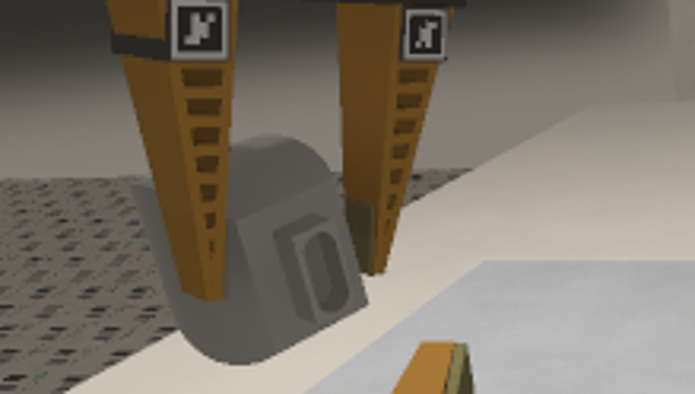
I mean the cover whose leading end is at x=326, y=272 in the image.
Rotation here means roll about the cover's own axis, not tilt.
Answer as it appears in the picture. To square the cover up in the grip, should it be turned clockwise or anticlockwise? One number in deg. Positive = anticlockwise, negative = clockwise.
-18
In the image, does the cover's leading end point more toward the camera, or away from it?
toward
